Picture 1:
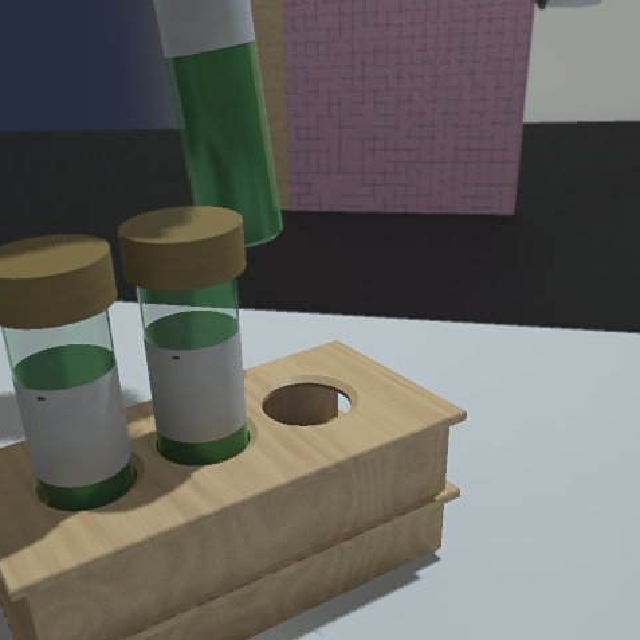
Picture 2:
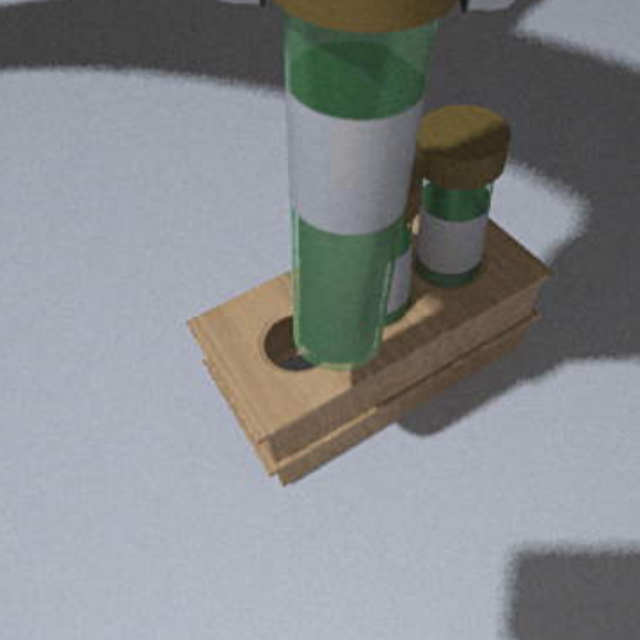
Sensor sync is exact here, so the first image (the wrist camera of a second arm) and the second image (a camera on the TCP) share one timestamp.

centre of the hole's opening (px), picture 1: [305, 399]
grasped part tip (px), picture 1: [242, 237]
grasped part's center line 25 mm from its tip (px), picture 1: [226, 144]
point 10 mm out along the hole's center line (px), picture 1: [304, 365]
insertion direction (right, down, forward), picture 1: [0.08, 0.87, 0.48]
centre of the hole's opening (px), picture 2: [298, 338]
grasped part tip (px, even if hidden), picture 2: [337, 336]
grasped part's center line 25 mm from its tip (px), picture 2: [342, 271]
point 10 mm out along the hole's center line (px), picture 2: [295, 320]
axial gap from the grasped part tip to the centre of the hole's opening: 36.8 mm
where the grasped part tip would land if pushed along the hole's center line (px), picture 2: [345, 407]
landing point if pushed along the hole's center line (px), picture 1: [250, 358]
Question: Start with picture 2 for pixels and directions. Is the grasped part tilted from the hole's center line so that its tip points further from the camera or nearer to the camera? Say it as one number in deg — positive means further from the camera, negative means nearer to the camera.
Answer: 2.2
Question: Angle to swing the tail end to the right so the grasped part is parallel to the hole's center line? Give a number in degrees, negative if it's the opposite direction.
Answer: -5.7
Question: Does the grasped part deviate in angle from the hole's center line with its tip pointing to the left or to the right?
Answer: left
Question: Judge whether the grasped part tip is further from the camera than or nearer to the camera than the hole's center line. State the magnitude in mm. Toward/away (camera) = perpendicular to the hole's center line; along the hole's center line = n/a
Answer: nearer, 28.5 mm
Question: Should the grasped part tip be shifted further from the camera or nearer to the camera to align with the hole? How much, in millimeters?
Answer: further, 28.5 mm
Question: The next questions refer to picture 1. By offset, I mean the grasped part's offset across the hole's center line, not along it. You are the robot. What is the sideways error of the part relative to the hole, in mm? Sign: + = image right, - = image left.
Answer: -14.9 mm
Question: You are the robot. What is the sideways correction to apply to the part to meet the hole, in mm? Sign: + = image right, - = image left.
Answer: +14.9 mm
